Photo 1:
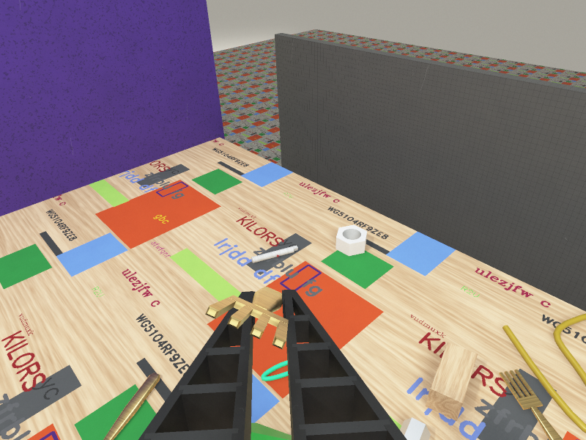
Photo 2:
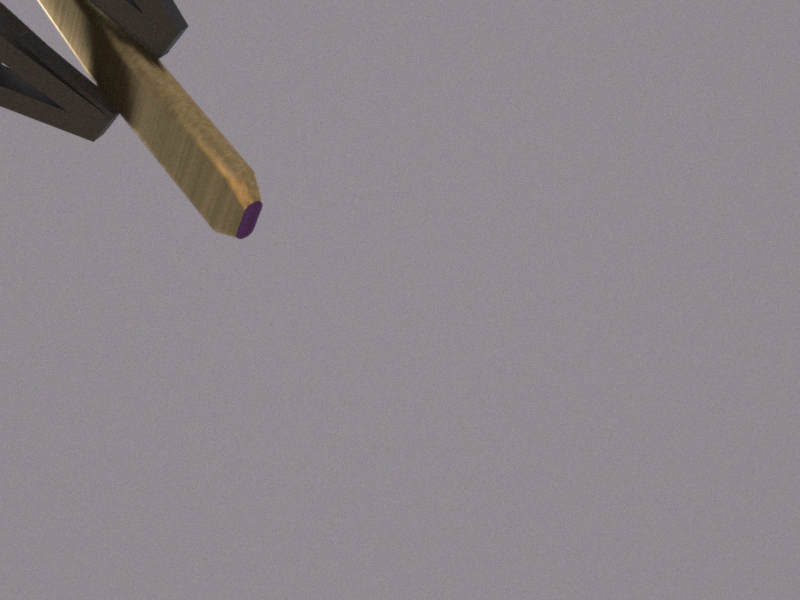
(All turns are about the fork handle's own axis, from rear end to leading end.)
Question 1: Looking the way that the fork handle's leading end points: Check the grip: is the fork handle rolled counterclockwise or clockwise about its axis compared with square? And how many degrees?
26° clockwise
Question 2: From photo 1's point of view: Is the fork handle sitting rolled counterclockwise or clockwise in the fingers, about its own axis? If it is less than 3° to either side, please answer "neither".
Clockwise
